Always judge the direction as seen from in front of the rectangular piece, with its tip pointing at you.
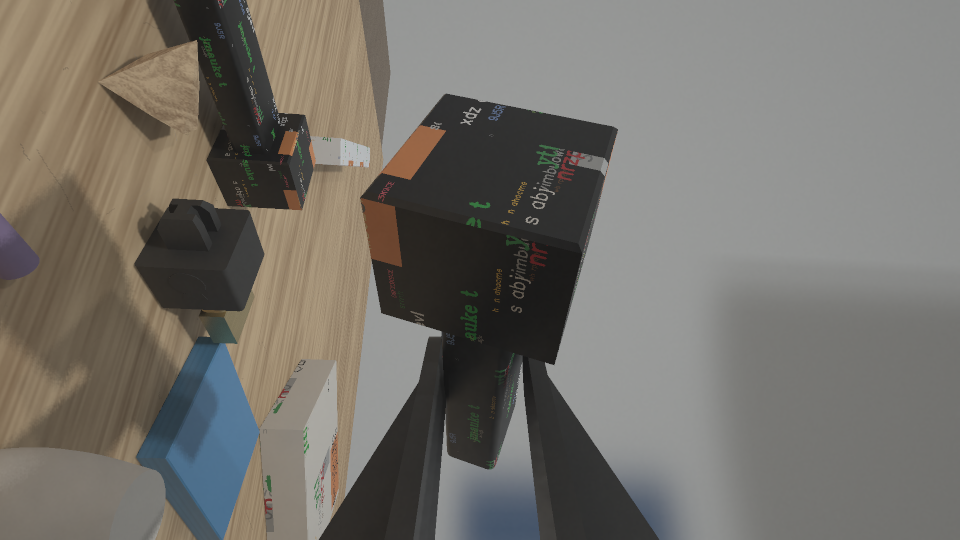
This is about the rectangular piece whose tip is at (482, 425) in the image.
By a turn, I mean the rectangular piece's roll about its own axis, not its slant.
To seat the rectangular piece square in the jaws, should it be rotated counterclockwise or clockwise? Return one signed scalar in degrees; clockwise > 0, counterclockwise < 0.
+20
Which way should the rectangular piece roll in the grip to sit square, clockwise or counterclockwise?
clockwise
